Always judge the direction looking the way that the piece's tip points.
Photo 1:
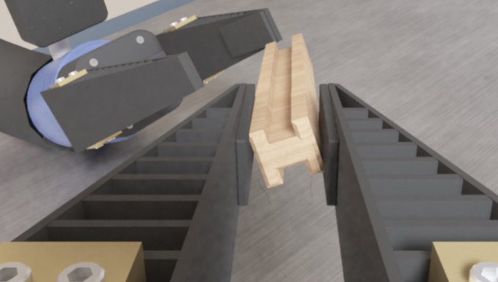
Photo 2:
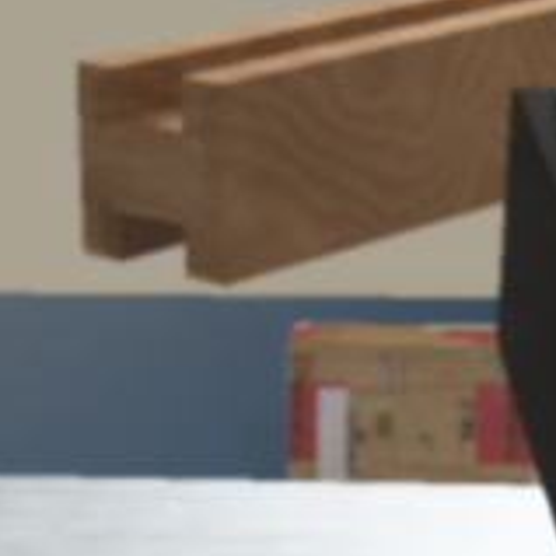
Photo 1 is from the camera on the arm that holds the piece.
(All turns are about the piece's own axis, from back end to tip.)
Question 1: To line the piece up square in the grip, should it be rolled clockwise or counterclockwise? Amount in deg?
Clockwise, 18.1 degrees
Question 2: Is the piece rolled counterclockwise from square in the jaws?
Yes
